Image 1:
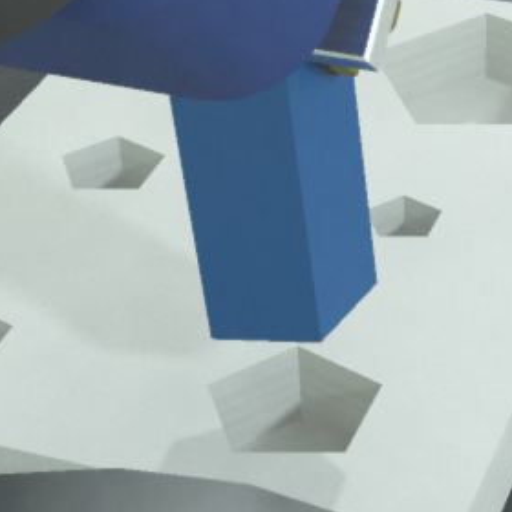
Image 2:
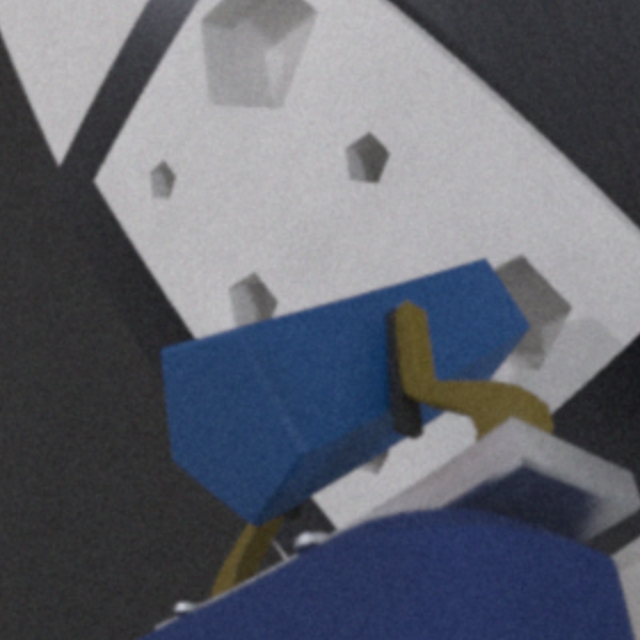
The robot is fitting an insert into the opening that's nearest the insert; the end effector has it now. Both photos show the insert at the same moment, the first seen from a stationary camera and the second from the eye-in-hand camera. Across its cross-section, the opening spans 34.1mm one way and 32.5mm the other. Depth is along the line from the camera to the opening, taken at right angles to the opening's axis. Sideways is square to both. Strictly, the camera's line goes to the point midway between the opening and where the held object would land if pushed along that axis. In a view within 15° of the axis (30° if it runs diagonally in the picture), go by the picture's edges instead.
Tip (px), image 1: (284, 300)
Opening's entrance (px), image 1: (293, 402)
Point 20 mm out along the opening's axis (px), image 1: (288, 319)
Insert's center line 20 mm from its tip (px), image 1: (271, 208)
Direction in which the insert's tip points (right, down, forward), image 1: [0.09, 0.82, 0.56]
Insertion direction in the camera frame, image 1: [0.01, 0.80, 0.60]
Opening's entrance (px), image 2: (512, 315)
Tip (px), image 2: (468, 320)
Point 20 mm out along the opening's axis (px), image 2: (488, 327)
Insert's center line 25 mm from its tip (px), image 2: (420, 342)
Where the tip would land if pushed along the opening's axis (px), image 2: (494, 309)
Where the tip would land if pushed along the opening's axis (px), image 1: (289, 384)

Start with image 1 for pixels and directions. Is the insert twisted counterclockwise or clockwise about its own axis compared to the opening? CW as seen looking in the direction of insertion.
Clockwise

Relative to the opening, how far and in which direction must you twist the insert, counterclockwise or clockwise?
Twist it 10° counterclockwise.

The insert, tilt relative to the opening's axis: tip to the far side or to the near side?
Near side

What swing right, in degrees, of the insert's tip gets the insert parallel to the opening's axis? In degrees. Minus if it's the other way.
-4

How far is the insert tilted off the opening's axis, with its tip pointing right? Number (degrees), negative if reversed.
4

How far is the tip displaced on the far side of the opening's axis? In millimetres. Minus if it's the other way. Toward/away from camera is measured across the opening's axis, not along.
5.7

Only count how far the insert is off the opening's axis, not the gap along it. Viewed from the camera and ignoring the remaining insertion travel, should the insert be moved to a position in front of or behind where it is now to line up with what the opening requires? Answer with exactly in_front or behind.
in_front
